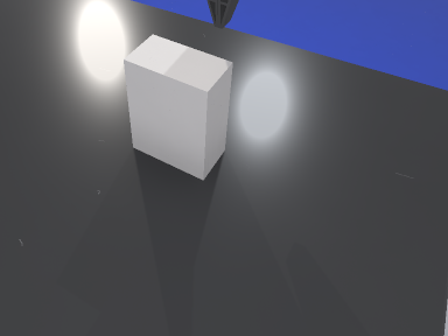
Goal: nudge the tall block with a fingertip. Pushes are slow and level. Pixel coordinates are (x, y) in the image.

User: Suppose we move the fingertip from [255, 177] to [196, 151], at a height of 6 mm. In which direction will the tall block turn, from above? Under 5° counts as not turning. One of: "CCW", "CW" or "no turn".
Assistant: no turn
